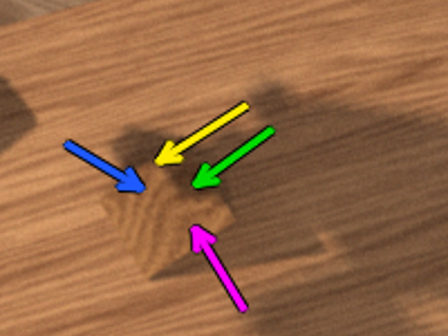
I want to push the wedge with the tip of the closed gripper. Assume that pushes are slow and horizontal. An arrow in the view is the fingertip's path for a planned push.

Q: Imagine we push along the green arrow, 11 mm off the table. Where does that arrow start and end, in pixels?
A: From (270, 130) to (196, 184)

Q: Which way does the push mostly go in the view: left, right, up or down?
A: left

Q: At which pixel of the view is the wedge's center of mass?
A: (177, 201)

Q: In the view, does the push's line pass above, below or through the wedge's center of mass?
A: Through it

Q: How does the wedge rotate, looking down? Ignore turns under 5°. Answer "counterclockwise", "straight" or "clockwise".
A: straight
